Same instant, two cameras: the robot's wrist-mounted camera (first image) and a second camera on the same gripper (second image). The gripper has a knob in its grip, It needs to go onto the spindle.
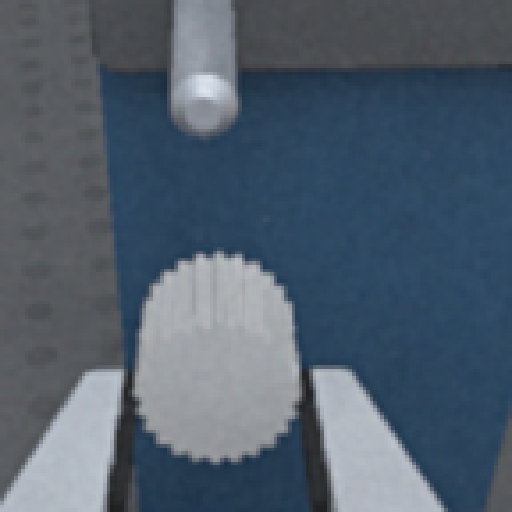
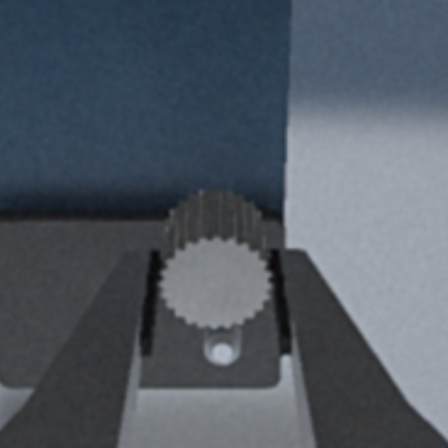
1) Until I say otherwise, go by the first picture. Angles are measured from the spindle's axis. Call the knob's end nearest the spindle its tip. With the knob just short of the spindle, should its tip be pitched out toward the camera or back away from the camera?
Out toward the camera

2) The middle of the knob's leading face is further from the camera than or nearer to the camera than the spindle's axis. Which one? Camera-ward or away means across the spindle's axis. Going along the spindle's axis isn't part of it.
Further

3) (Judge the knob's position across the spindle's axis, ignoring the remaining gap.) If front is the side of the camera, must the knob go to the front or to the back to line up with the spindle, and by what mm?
To the front, 29 mm.

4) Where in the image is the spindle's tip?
(204, 114)

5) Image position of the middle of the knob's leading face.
(216, 320)

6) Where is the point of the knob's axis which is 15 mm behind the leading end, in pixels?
(217, 380)

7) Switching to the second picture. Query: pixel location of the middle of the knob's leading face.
(215, 232)

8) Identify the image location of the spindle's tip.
(222, 352)

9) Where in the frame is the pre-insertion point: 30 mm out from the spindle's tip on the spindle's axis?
(222, 437)

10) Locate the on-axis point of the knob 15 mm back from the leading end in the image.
(215, 274)

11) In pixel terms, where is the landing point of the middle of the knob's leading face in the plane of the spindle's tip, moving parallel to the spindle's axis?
(215, 228)

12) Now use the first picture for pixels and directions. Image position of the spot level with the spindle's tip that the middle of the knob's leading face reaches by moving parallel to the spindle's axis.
(216, 309)
